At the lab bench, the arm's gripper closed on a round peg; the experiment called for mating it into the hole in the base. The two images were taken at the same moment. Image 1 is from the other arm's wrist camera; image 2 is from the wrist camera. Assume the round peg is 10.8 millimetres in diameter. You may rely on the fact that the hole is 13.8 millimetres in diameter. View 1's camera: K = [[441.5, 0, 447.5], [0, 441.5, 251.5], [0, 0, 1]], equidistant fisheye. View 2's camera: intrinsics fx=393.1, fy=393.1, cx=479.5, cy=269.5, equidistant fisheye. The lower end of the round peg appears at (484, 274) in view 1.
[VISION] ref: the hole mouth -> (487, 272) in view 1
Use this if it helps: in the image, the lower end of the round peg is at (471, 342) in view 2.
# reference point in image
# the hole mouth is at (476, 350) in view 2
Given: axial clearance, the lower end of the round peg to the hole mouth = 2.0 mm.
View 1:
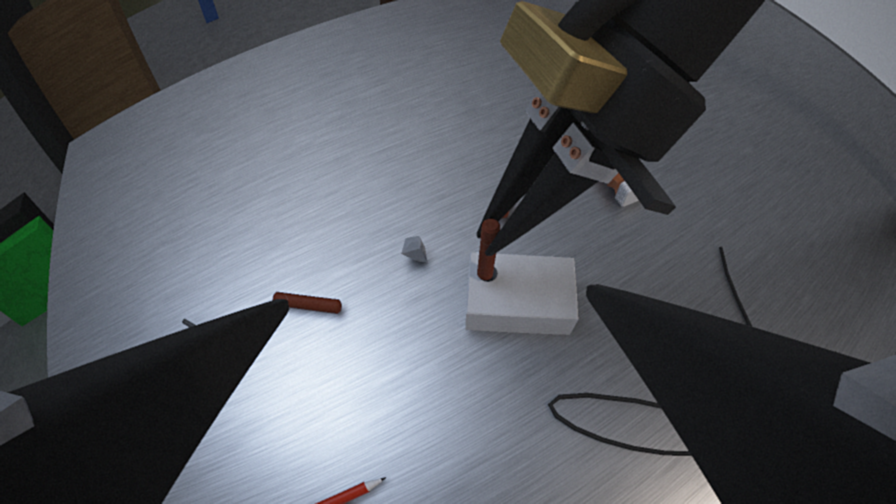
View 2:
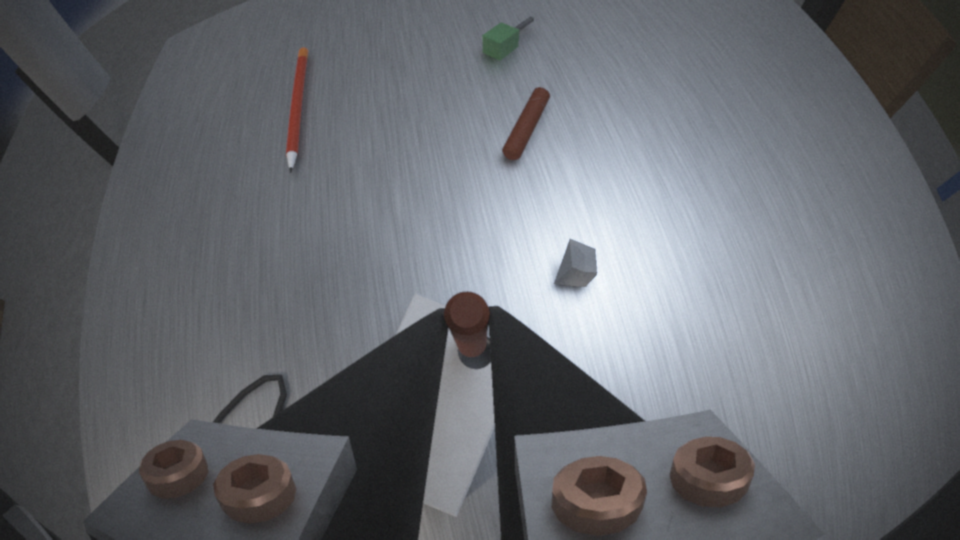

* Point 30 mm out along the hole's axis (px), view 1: (490, 247)
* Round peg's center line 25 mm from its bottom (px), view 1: (487, 252)
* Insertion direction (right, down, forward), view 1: [0.02, 0.55, 0.83]
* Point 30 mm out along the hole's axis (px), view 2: (473, 335)
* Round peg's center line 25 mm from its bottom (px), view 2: (469, 331)
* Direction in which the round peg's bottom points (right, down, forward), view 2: [0.00, 0.32, 0.95]
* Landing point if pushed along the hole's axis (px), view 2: (471, 343)
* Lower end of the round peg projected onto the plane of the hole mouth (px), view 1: (484, 276)
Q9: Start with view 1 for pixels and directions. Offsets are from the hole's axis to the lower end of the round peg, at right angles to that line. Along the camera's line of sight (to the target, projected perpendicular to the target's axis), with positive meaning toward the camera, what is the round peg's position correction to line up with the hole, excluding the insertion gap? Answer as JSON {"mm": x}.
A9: {"mm": -2.6}
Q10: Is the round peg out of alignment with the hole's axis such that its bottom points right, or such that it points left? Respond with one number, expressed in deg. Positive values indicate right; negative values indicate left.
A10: -1
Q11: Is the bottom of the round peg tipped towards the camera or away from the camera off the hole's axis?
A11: Towards
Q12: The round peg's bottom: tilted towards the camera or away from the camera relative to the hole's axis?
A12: Towards
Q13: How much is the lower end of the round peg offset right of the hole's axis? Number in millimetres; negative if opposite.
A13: -1.7
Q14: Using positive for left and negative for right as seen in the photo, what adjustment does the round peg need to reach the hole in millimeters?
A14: -1.7 mm
